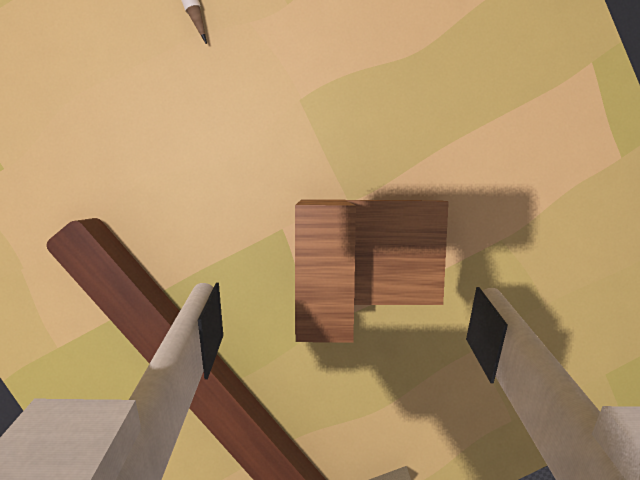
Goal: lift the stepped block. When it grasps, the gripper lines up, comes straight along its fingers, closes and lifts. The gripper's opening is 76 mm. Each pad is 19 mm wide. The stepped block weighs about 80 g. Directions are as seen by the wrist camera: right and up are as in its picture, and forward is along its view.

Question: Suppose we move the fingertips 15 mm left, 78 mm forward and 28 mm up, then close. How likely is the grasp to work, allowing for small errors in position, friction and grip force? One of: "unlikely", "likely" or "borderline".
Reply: likely

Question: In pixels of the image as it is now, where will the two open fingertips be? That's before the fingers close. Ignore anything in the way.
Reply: (230, 226) and (382, 229)
